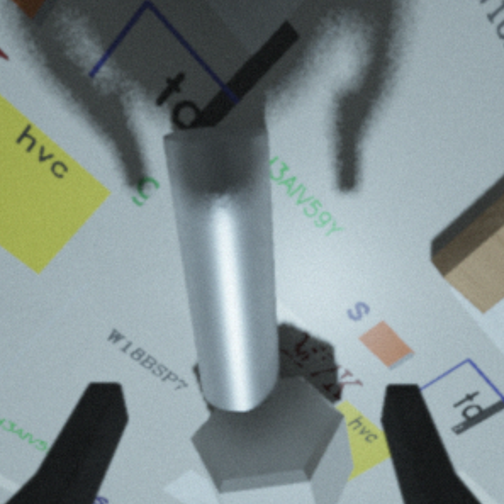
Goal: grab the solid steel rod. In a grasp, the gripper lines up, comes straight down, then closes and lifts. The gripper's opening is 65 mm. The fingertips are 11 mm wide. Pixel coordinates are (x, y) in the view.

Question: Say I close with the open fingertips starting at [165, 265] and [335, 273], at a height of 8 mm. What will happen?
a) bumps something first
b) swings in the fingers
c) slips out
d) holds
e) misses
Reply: d
